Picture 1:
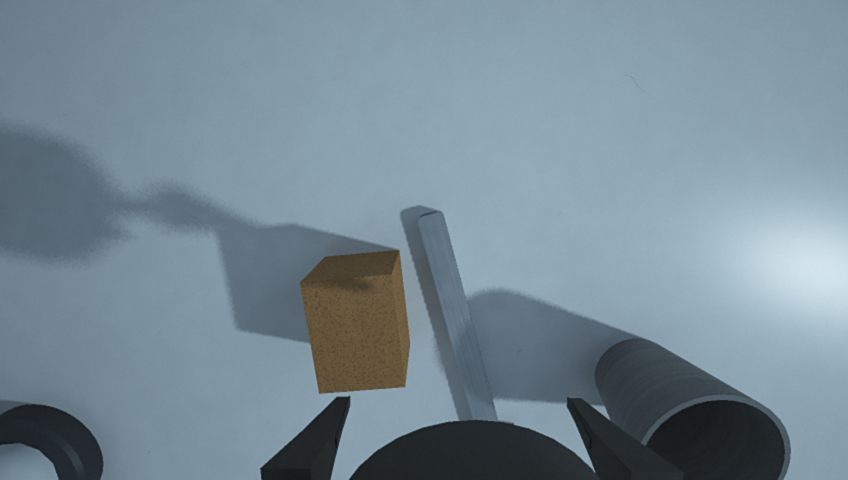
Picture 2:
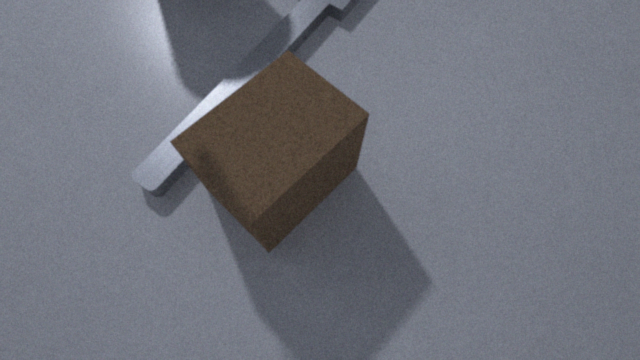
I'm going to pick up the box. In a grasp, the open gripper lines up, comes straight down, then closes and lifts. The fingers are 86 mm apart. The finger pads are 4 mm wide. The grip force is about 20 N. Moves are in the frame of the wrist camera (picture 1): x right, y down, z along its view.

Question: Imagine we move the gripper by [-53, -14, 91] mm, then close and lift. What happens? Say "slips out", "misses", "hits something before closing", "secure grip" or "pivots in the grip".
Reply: secure grip
